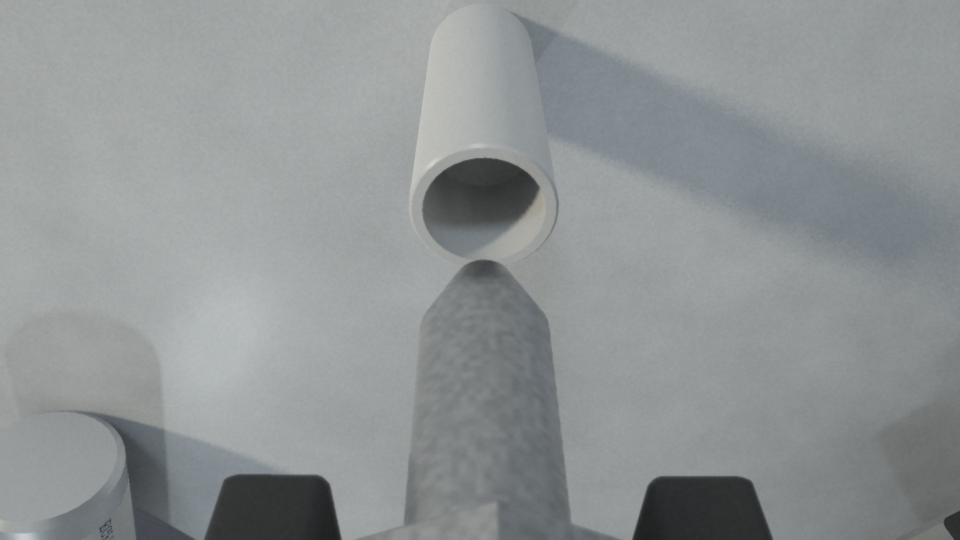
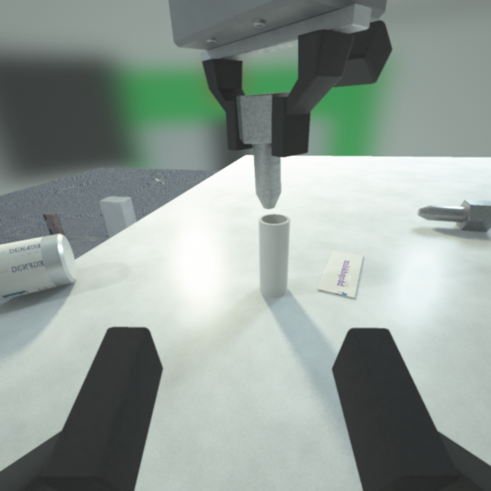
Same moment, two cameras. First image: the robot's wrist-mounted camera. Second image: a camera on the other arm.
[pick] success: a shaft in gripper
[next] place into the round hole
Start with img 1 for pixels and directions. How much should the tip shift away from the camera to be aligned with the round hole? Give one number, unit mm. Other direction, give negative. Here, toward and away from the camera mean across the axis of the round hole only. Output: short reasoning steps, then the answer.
Img 1: tip at [483, 281], round hole at [483, 212]
Img 2: tip at [269, 207], round hole at [274, 218]
Let g be the gap along the axis, d the offset away from img 1's camera, and s the offset to the right in img 1
s ≈ -0.2 mm
In img 1 it looks 8.9 mm out along the axis: 0.56 g + 0.83 d = 8.9
In img 2 it looks 7.3 mm out along the axis: 0.93 g - 0.27 d - 0.26 s = 7.3
Solving: g = 9.1 mm, d = 4.6 mm
Answer: -4.6

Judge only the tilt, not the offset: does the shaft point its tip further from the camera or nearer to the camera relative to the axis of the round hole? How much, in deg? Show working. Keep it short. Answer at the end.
If it were straight, the shaft would be seen about 40° from end-on
It's seen about 43° from end-on
Its back end leans 43 - 40 = 3° further from the camera, so its tip points nearer to the camera
Answer: 3 deg nearer
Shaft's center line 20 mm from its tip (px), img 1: [485, 406]
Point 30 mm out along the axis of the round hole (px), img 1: [486, 376]
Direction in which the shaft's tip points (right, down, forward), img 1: [-0.01, -0.67, 0.74]
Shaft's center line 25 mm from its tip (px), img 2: [267, 165]
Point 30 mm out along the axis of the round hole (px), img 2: [274, 171]
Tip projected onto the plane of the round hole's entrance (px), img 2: [269, 220]
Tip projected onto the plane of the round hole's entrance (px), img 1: [483, 239]

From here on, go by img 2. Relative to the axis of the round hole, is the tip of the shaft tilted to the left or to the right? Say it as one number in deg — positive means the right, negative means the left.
2

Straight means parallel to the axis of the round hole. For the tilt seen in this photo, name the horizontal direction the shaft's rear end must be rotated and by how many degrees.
Right, 2°

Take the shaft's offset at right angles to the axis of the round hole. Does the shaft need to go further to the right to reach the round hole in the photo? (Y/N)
Y

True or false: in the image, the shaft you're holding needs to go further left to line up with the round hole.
False
